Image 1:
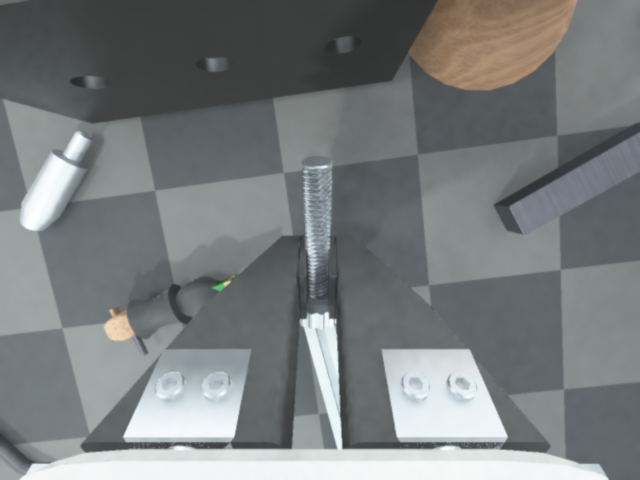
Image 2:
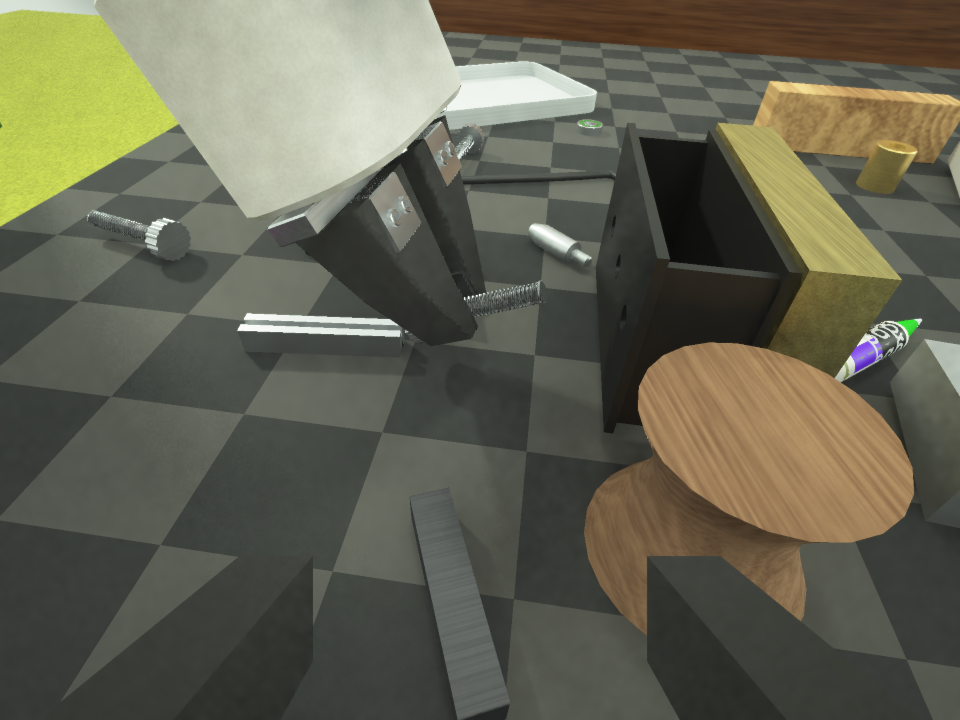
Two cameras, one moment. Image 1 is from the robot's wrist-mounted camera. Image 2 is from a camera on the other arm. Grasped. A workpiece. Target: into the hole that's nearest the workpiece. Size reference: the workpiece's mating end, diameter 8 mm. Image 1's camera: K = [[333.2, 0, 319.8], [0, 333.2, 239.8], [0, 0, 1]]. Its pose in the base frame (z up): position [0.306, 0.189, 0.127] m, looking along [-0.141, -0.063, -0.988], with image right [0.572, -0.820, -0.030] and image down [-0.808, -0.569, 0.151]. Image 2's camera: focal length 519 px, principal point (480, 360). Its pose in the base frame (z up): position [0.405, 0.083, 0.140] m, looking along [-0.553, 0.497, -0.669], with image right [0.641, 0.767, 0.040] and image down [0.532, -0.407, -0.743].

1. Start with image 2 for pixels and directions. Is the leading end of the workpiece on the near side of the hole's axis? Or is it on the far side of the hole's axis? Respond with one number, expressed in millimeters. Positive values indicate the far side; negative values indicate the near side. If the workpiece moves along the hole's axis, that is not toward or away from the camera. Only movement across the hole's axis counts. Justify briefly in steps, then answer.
Image 2: tip at (543, 291), hole at (623, 318)
Image 1: tip at (317, 161), hole at (343, 45)
Let g be the gap along the axis, d the offset away from image 2's camera, and s the offset downward in image 2
s ≈ -5.8 mm
In image 2 it looks 27.1 mm out along the axis: 0.98 g + 0.18 d = 27.1
In image 1 it looks -9.5 mm across the axis (right is positive): -0.87 d + 0.5 s = -9.5
Solving: g = 26.3 mm, d = 7.6 mm
Final answer: +7.6

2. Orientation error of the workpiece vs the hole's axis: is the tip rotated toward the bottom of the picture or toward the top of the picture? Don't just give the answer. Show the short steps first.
Tip at (543, 291)
20 mm back along its center line: (490, 302)
If it were straight, that would be at (484, 285)
The difference has a component of 17.0 px toward the bottom of the picture
At about 2.9 px/mm, that's 17.0 / 2.9 = 5.9 mm
Its tail end leans asin(5.9 / 20) = 17° that way, so its tip points toward the top of the picture
Final answer: Up

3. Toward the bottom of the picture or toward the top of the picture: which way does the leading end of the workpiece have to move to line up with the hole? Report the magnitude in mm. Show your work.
Tip at (543, 291), hole at (623, 318)
Gap along the axis ≈ 26.2 mm
Pushed straight in, it lands at (621, 300)
Its miss has a component of 17.9 px toward the top of the picture
Scale that way ≈ 3.09 px/mm
Offset = 17.9 / 3.09 = 5.8 mm
Final answer: Down, 5.8 mm

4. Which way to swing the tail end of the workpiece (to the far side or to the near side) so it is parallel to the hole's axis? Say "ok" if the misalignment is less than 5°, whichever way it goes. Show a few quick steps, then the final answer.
If it were straight, the workpiece would be seen about 88° from end-on
It's seen about 109° from end-on
Its tail end leans 109 - 88 = 21° to the far side, so its tip points to the near side
Final answer: Near side
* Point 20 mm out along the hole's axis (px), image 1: (352, 130)
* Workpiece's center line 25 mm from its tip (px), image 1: (317, 241)
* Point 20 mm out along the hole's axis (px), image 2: (560, 311)
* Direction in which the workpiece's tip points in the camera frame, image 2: [0.88, -0.14, -0.46]
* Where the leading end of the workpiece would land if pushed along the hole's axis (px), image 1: (303, 50)

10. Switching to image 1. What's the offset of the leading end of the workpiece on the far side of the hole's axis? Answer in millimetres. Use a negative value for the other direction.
-0.7

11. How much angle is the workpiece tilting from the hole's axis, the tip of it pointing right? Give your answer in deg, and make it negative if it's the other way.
+8
